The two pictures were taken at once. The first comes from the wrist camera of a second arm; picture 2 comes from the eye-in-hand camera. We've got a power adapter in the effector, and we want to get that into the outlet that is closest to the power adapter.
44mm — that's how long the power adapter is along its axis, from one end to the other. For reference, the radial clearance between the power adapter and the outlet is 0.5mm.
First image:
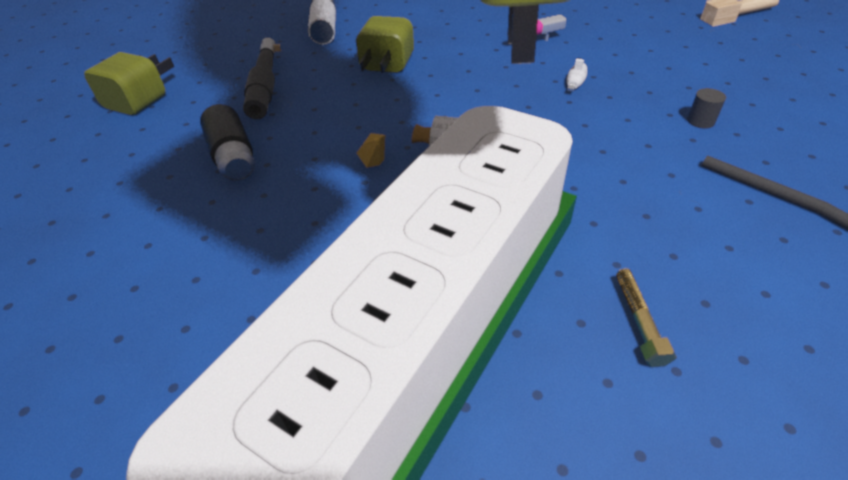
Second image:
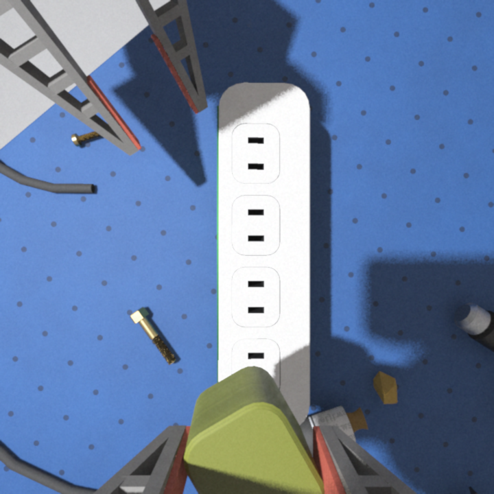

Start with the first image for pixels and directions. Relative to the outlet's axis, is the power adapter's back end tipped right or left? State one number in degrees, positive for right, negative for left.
-2
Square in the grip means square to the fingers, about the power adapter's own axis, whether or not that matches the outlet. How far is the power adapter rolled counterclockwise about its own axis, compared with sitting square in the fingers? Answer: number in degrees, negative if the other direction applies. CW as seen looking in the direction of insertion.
29
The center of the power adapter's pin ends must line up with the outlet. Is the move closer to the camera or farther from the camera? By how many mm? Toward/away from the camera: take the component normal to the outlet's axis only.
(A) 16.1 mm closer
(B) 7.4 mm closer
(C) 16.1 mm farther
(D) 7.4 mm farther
D
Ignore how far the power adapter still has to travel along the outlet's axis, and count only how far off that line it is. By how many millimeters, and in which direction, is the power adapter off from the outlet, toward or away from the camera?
7.4 mm toward the camera
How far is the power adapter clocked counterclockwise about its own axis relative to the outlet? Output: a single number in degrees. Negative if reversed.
29
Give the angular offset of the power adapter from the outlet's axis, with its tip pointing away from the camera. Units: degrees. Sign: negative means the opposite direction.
-1
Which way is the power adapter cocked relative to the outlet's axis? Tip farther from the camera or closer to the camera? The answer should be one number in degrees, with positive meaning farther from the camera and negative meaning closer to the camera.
-1
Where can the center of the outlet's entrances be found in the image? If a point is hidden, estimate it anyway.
(501, 158)
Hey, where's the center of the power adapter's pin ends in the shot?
(520, 52)
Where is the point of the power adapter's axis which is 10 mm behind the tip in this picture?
(522, 16)
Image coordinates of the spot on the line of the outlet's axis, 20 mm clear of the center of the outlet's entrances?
(506, 108)
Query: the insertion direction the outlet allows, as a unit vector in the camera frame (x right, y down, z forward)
[0.04, 0.70, 0.71]
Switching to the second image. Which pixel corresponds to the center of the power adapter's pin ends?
(245, 395)
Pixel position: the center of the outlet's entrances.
(255, 368)
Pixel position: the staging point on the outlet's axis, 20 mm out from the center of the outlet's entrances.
(257, 385)
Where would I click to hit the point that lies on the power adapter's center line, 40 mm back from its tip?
(254, 468)
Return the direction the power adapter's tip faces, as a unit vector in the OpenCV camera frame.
[-0.06, 0.00, 1.00]
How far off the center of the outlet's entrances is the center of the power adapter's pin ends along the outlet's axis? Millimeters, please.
42.5 mm
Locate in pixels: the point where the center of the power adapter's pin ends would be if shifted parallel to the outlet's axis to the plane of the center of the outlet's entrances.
(245, 356)
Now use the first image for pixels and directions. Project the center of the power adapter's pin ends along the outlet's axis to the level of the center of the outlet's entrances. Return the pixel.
(508, 171)
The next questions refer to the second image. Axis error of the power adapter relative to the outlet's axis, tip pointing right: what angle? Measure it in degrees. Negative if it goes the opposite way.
-2
